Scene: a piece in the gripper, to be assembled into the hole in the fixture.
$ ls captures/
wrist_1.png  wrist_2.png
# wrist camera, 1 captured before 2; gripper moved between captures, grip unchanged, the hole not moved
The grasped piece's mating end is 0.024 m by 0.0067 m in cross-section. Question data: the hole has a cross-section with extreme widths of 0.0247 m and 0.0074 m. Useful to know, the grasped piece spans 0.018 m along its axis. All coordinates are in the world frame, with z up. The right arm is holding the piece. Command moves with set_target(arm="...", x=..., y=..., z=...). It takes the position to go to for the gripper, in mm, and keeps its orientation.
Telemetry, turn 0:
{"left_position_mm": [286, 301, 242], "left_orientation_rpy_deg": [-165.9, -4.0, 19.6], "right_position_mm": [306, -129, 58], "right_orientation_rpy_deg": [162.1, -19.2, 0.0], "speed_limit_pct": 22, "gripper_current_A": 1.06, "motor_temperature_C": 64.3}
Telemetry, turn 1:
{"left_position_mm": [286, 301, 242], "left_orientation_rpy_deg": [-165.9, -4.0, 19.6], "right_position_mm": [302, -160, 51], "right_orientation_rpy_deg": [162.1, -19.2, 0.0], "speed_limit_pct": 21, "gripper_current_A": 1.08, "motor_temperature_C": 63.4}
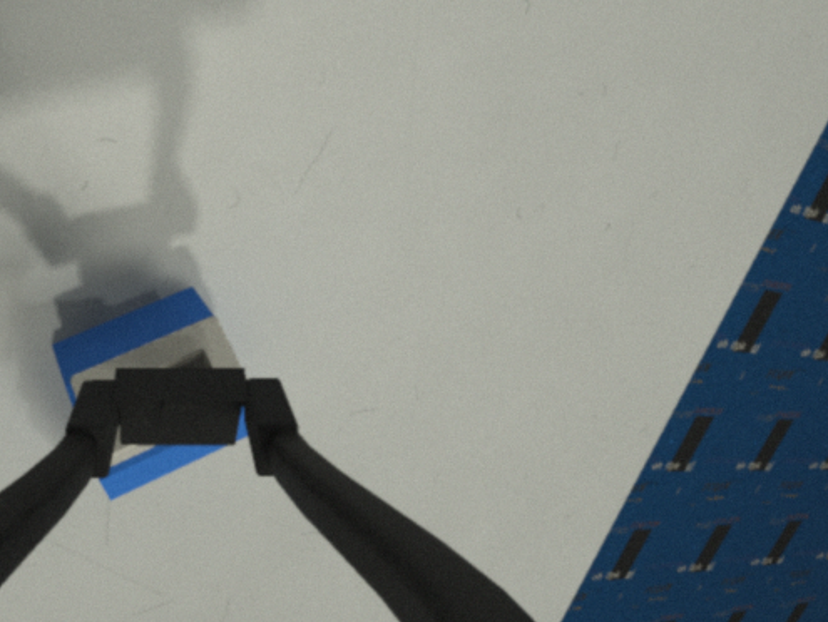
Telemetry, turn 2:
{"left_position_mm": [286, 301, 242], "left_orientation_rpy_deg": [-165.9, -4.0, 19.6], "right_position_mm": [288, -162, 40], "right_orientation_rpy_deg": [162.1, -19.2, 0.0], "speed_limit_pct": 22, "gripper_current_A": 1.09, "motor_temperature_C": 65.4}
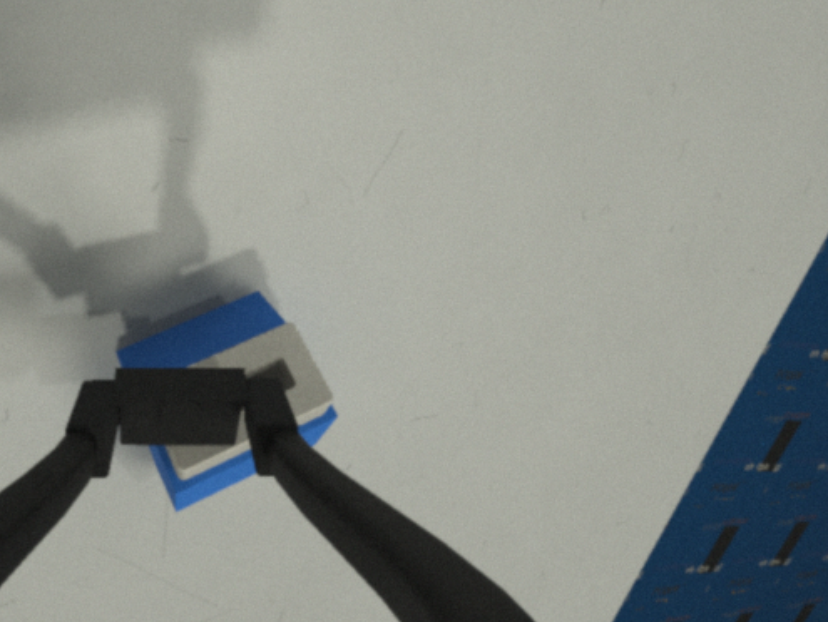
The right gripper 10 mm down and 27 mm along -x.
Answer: set_target(arm="right", x=261, y=-162, z=30)
